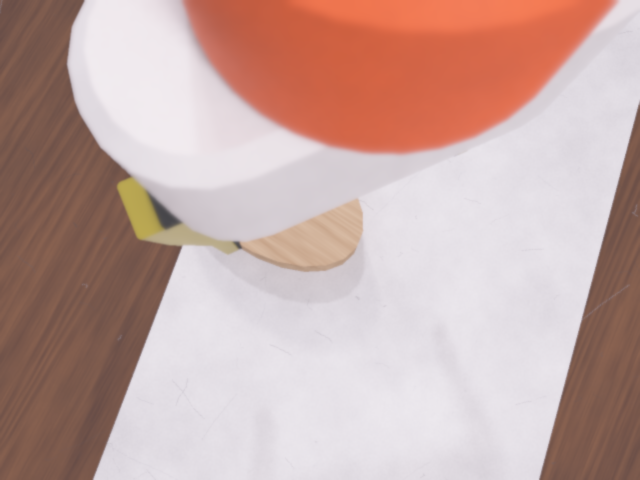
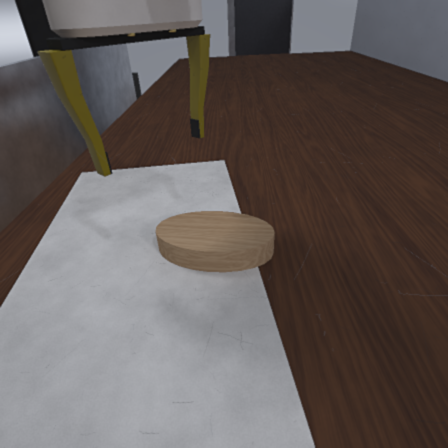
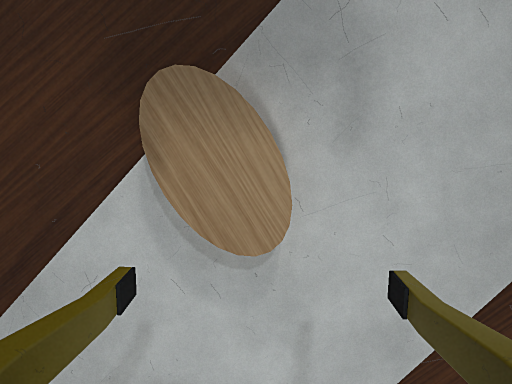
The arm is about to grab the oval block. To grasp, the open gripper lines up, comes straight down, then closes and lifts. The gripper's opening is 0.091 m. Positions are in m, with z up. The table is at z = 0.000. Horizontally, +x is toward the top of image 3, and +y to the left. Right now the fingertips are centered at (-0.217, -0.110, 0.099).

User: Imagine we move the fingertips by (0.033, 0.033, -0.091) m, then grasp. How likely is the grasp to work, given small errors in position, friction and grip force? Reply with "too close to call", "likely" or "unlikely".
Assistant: too close to call
